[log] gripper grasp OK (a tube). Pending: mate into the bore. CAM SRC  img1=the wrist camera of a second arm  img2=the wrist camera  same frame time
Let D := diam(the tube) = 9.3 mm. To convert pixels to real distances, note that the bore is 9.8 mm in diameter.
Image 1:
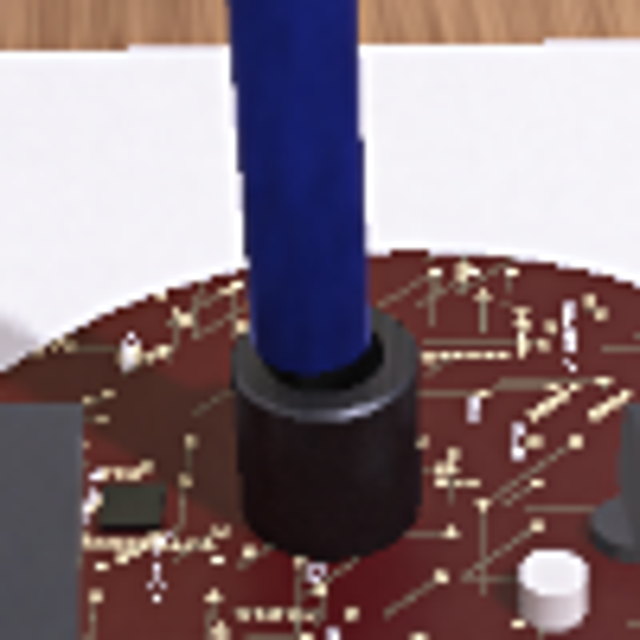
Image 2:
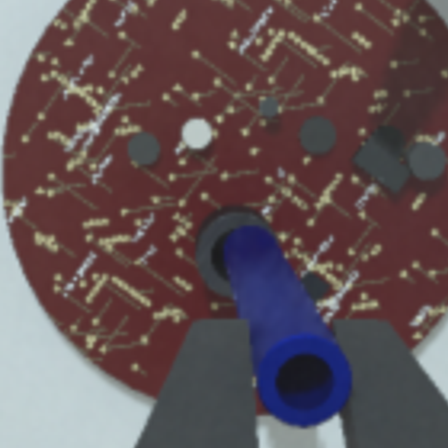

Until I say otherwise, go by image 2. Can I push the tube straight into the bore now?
No. Shift the tube 1.9 mm to the left and 1.2 mm toward the bottom of the picture. Then slide it straight in.
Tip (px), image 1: [310, 334]
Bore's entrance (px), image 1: [323, 354]
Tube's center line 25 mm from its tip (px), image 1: [295, 66]
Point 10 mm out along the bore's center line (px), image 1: [318, 254]
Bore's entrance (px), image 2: [238, 256]
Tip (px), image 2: [250, 252]
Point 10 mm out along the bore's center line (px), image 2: [241, 264]
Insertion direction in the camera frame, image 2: [-0.01, -0.16, 0.99]
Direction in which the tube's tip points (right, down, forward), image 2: [-0.01, -0.16, 0.99]
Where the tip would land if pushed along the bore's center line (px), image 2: [249, 249]
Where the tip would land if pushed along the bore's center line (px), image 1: [312, 371]
